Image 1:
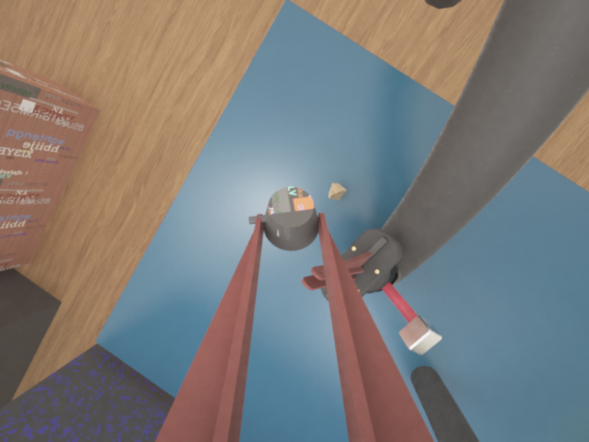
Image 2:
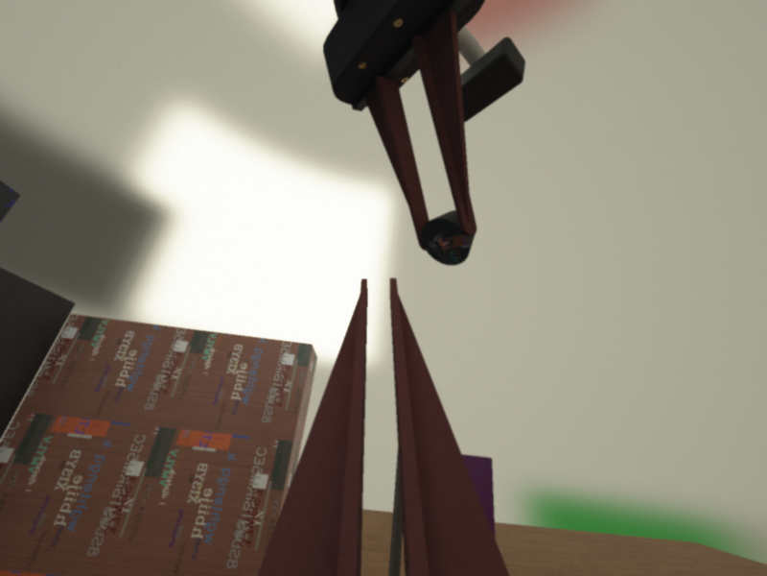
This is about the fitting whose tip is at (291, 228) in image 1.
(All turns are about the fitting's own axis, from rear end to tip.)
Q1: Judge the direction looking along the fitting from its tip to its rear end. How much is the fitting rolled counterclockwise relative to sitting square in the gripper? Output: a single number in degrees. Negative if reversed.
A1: -8
